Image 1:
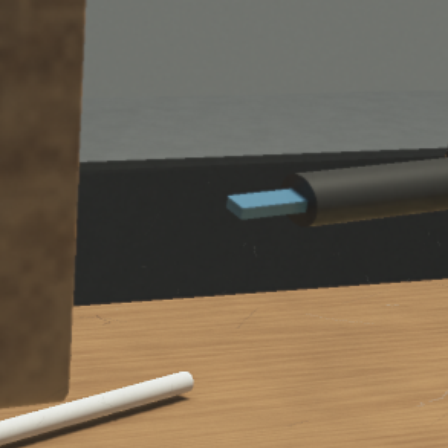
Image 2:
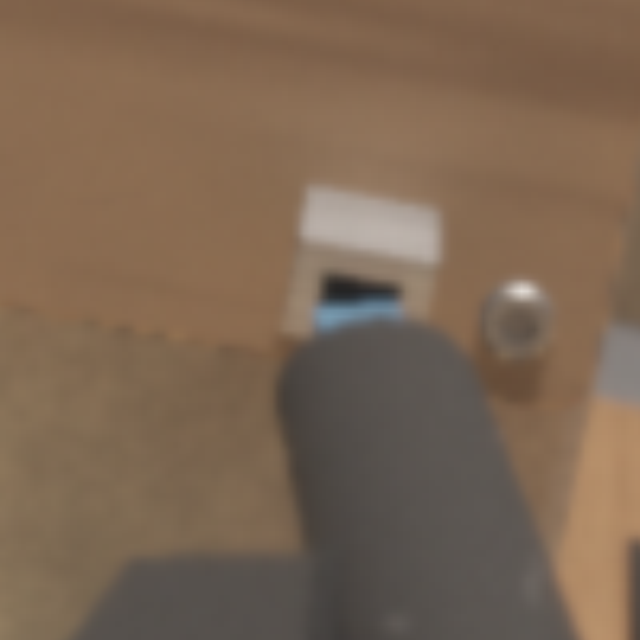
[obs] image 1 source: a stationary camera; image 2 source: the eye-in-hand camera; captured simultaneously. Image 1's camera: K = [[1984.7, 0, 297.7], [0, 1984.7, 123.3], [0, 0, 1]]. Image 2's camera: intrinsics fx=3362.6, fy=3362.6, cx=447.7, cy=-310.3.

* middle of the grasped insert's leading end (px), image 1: [234, 207]
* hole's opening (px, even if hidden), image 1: [57, 261]
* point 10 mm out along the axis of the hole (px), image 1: [122, 256]
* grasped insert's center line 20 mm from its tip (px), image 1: [343, 195]
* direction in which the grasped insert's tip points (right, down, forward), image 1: [-0.81, 0.07, -0.58]
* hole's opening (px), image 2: [359, 297]
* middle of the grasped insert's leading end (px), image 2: [356, 322]
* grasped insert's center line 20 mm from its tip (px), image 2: [394, 451]
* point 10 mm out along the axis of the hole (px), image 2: [355, 346]
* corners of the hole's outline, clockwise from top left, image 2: [323, 270], [404, 285], [396, 325], [315, 310]
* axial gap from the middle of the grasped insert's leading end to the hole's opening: 27.2 mm
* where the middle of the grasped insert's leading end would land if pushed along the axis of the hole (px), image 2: [367, 193]
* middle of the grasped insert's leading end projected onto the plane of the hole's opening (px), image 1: [61, 219]
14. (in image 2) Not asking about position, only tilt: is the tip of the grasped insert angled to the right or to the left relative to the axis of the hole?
left
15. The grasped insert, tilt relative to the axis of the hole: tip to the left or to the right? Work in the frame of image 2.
left
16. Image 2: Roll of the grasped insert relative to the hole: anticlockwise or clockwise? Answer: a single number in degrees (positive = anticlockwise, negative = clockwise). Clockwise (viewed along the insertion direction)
+12
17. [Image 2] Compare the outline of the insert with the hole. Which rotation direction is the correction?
Clockwise
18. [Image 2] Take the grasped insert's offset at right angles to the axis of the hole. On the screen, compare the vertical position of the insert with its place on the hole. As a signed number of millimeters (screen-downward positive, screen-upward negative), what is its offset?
-6.3 mm
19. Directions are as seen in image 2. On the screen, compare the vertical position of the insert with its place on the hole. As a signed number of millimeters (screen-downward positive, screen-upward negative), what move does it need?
+6.3 mm
